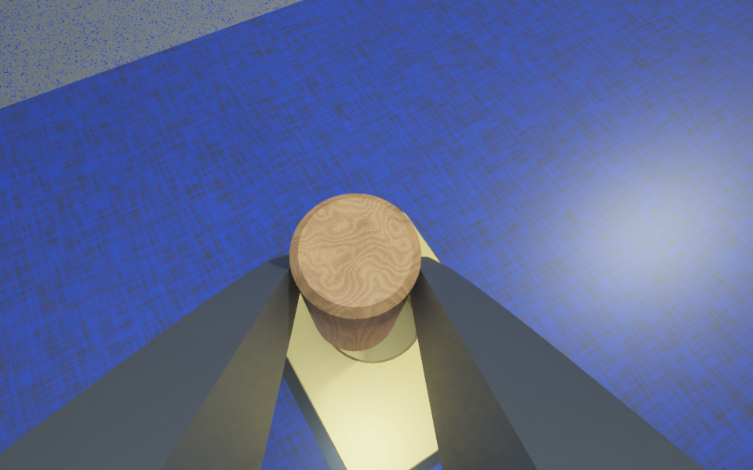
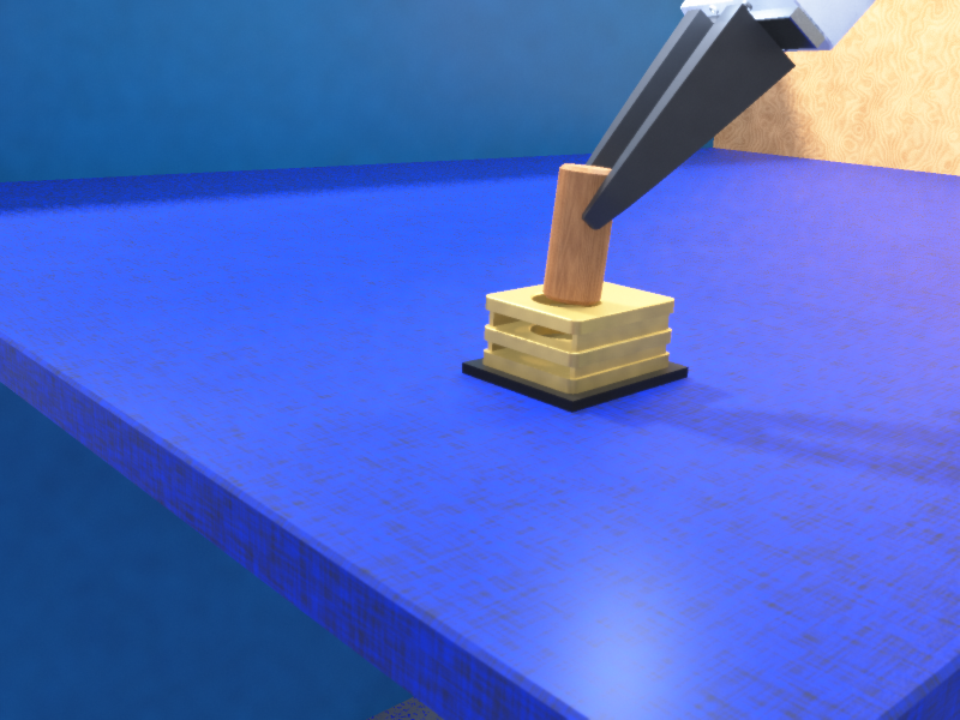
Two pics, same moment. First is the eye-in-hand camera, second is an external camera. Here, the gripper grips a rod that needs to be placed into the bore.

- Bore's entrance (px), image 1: (372, 309)
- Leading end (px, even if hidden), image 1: (354, 309)
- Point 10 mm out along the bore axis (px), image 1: (373, 300)
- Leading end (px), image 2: (571, 299)
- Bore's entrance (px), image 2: (566, 299)
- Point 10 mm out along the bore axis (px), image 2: (568, 278)
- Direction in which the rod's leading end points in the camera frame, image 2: [-0.12, 0.96, 0.25]
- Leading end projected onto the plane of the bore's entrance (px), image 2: (570, 301)
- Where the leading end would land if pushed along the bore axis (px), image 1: (354, 310)

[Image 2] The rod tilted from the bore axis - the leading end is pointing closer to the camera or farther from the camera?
Closer

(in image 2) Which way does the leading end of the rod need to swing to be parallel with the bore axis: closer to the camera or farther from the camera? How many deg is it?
3 degrees farther

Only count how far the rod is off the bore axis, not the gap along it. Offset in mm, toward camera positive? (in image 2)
5.5 mm

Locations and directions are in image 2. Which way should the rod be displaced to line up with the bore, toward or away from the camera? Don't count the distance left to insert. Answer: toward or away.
away

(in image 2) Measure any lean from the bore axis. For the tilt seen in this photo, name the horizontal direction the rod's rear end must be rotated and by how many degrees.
Left, 4°

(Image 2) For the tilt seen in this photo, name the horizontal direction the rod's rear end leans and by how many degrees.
Right, 4°

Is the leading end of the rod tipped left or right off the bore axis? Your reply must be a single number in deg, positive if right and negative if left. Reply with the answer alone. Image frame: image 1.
-1

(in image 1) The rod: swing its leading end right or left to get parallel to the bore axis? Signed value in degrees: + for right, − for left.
+1
